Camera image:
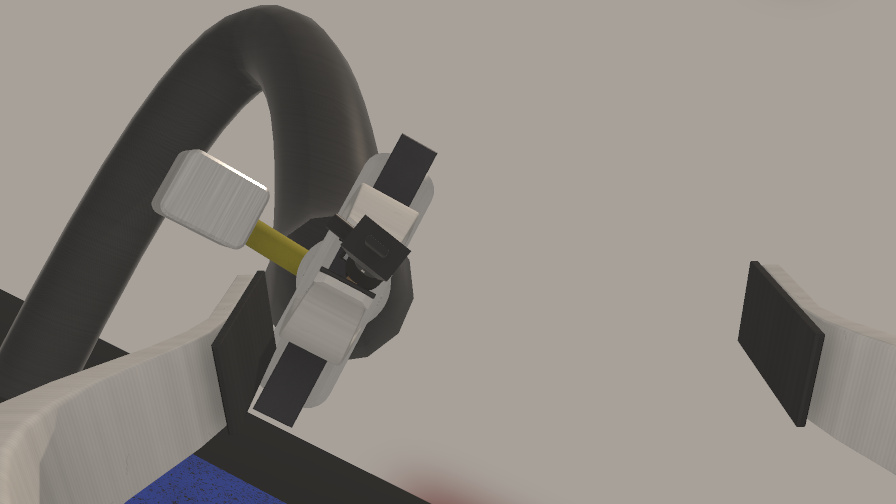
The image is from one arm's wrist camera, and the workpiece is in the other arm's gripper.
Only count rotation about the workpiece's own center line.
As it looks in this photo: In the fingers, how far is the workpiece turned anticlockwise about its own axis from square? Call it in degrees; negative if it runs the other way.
-11

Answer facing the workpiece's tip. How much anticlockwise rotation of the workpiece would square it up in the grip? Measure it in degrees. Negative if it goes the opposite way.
11
